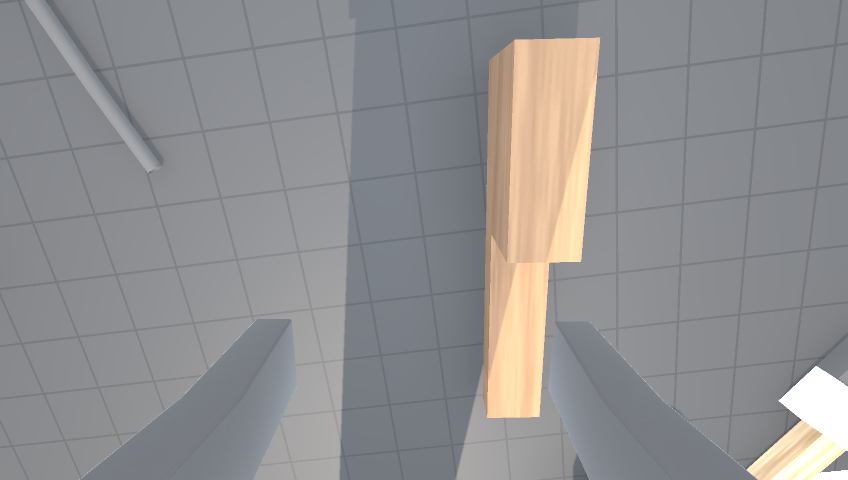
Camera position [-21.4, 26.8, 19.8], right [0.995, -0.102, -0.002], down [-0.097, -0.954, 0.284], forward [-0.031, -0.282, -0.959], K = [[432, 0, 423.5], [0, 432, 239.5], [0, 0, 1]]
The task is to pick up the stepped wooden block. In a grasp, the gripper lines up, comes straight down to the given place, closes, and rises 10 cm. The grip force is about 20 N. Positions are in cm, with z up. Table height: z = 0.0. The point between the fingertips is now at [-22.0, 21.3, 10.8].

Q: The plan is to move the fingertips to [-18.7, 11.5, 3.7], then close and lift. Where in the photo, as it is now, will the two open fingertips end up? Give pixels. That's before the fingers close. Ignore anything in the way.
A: [451, 452] and [584, 453]

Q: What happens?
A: The fingers miss it, and close on air.

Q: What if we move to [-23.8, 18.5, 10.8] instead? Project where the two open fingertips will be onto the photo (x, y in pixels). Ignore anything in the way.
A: [247, 455] and [484, 457]

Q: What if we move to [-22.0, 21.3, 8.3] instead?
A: [319, 308] and [527, 309]

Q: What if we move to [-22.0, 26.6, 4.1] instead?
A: [321, 117] and [495, 118]

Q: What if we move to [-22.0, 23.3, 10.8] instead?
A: [278, 275] and [549, 278]
